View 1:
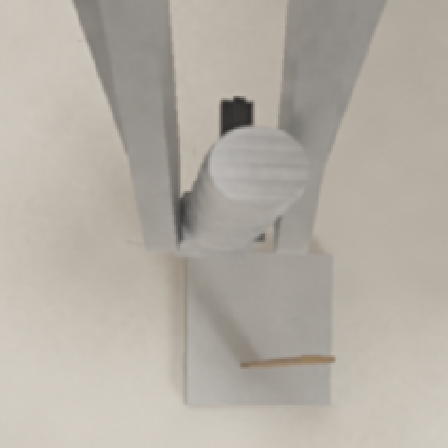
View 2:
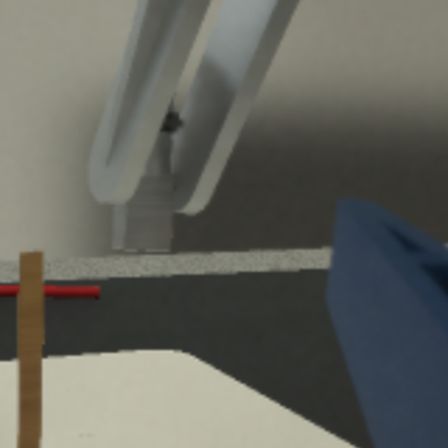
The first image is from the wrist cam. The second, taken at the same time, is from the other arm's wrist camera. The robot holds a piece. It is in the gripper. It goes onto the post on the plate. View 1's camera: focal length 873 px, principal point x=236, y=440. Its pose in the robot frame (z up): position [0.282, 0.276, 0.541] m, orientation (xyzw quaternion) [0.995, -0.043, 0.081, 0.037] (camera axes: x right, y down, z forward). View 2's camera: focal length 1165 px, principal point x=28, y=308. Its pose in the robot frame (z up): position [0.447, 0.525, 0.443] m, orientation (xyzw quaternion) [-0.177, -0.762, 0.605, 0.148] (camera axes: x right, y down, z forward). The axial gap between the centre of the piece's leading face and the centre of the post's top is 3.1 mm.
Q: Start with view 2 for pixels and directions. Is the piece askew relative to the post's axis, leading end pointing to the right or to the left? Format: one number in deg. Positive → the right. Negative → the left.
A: -1
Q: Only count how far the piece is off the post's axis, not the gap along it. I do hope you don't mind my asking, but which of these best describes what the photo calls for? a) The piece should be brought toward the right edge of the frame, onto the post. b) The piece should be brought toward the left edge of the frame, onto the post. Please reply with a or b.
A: b
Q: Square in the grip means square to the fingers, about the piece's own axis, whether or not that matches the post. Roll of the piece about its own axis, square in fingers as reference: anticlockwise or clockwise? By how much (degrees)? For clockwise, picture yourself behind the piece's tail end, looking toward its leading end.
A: 0°
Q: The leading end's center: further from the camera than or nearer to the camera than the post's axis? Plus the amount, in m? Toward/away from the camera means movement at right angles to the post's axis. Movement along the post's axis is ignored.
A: 0.0100 m nearer
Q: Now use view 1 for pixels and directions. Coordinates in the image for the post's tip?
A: x=317, y=359
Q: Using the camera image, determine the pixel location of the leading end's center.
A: x=210, y=236
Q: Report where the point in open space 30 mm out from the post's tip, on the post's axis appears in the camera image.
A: x=372, y=354
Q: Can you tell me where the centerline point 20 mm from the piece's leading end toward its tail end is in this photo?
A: x=226, y=213
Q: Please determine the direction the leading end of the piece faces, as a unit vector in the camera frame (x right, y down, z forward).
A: [-0.14, -0.07, 0.99]
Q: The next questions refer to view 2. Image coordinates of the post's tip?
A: x=31, y=251
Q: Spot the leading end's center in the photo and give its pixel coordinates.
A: x=141, y=248
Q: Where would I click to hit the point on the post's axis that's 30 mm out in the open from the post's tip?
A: x=33, y=126
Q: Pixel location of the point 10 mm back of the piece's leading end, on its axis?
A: x=143, y=205
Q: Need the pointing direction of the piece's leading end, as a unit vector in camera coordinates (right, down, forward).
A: [-0.03, 0.98, 0.22]
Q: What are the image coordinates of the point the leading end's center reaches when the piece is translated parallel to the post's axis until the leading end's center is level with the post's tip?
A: x=140, y=261
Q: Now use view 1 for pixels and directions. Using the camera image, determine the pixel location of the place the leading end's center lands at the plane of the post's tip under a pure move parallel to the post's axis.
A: x=207, y=239
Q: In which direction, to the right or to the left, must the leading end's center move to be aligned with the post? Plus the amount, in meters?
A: 0.0193 m right
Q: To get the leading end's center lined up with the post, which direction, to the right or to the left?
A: Right
